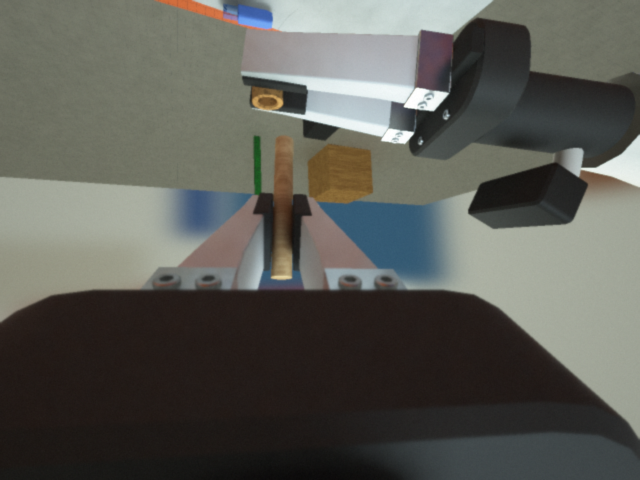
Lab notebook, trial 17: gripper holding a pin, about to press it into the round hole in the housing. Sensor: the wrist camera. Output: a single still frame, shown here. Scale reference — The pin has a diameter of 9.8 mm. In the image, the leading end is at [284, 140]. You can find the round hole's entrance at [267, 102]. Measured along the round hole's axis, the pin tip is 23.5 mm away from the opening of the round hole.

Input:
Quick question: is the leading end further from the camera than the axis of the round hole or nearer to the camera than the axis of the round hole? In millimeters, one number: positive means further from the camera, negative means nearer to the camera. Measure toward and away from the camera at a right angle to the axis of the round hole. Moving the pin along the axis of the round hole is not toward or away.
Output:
-3.9
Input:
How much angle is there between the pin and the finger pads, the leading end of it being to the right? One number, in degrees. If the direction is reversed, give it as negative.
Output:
0
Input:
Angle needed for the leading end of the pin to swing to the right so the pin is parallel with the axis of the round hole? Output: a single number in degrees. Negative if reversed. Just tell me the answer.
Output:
-3
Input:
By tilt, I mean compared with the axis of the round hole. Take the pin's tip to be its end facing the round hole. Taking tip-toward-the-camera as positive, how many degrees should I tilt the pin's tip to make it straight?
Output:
12 degrees
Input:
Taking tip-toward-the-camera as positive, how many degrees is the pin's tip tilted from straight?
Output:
-12 degrees
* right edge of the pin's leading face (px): [293, 141]
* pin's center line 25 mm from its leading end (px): [283, 182]
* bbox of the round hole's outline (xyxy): [258, 97, 277, 107]
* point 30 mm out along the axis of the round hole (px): [269, 155]
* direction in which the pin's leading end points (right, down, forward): [-0.02, -0.95, 0.30]
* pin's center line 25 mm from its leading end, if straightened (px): [285, 186]
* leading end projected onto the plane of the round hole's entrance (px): [283, 99]
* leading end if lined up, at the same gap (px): [268, 143]
